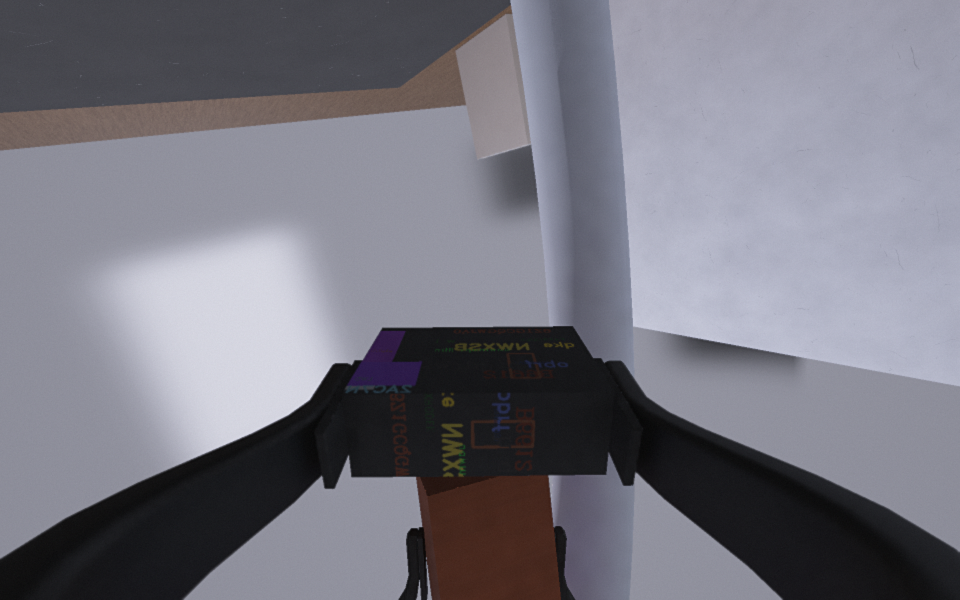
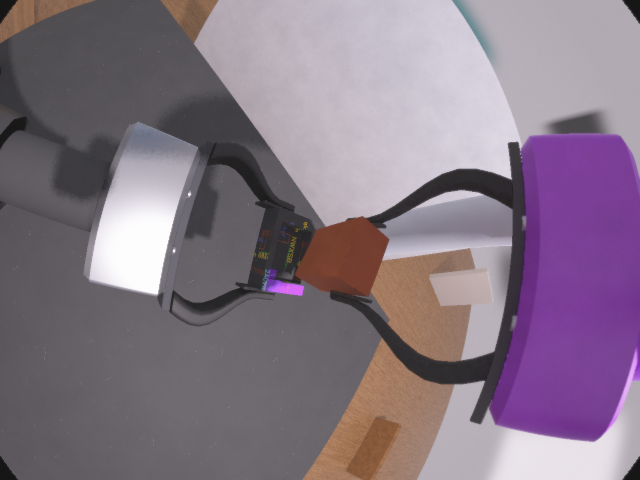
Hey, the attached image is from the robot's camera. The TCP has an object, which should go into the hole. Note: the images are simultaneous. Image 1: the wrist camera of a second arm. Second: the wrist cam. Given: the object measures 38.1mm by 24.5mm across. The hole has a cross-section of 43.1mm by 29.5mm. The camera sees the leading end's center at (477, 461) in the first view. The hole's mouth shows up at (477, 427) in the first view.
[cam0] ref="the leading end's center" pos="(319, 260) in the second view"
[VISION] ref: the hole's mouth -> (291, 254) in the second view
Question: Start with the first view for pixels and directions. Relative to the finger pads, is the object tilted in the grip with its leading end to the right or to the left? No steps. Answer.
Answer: Left
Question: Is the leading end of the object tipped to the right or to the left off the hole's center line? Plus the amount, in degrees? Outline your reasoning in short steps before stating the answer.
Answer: Leading end at (477, 461)
30 mm back along its center line: (487, 547)
If it were straight, that would be at (478, 533)
The difference has a component of 9.1 px to the right
At about 2.94 px/mm, that's 9.1 / 2.94 = 3.1 mm
Its rear end leans asin(3.1 / 30) = 6° that way, so its leading end points to the left
So: 6° left
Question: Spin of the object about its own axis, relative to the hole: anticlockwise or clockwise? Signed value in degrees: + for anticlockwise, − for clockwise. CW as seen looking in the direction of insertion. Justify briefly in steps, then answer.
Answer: Across its leading end, its midline runs from (419, 476) to (530, 447)
Matched to the hole, that would run from (419, 467) to (535, 455)
So it's rolled about 18° clockwise
So: -18
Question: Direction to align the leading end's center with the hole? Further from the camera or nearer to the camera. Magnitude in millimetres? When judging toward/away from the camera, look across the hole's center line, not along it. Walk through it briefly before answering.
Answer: The first view: leading end at (477, 461), hole at (477, 427)
The second view: leading end at (319, 260), hole at (291, 254)
Let g be the gap along the axis, d the offset away from the first view's camera, and s the offset to the right in the first view
s ≈ -0.2 mm
In the first view it looks 10.5 mm out along the axis: 0.83 g - 0.56 d = 10.5
In the second view it looks 20.5 mm out along the axis: 0.58 g + 0.81 d + 0.07 s = 20.5
Solving: g = 20.1 mm, d = 11.0 mm
So: 11.0 mm nearer
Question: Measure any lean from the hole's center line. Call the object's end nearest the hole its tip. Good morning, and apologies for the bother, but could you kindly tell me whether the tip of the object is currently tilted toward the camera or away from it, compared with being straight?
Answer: Away
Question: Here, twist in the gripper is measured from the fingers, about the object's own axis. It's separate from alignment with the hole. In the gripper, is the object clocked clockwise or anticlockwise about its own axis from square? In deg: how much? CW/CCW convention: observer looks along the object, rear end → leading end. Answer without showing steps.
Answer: 18° clockwise
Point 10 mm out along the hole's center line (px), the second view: (299, 255)
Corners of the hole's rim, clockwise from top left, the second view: (282, 221), (312, 232), (300, 284), (269, 278)
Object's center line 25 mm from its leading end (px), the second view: (339, 258)
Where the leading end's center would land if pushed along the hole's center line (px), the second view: (302, 257)
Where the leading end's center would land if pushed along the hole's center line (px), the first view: (477, 407)
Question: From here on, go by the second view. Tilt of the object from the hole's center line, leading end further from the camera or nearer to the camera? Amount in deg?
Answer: 12° further
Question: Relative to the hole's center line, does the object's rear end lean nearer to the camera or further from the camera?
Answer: Nearer
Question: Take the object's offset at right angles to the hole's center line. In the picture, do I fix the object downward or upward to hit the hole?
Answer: Fix it upward in the picture.
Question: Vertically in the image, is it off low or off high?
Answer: Low
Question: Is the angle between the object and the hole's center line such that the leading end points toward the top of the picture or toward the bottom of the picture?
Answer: Down
